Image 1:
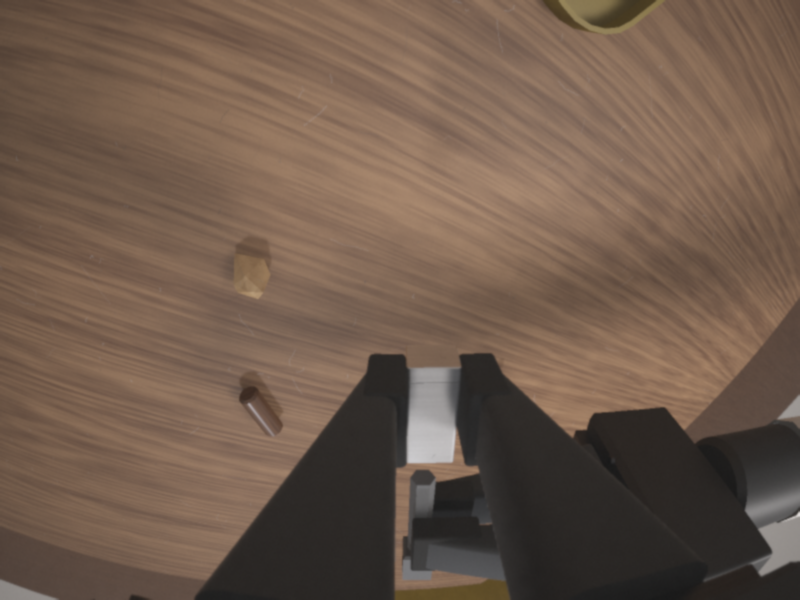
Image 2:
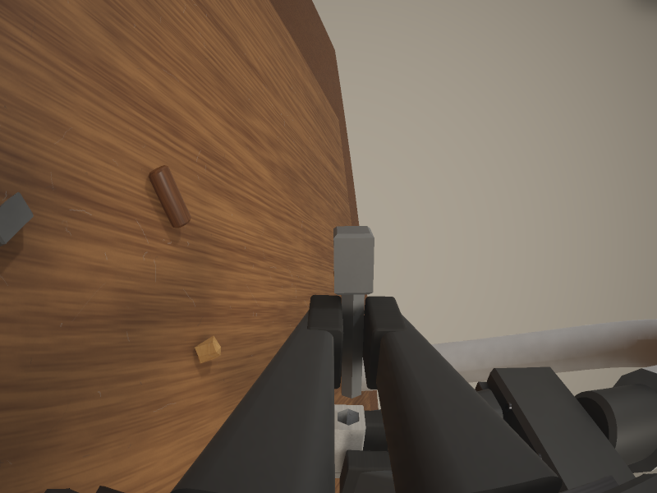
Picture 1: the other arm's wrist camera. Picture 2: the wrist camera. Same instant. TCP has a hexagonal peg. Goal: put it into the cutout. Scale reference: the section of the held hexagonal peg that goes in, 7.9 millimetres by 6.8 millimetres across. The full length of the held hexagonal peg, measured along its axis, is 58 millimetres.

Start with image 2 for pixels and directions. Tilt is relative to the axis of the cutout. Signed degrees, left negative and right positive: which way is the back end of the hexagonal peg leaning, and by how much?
-3°

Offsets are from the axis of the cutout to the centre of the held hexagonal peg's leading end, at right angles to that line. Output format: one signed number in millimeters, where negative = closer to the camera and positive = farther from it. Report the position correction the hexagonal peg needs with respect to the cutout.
-1.3

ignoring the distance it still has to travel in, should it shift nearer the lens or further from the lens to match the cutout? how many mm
nearer the lens, 1.3 mm
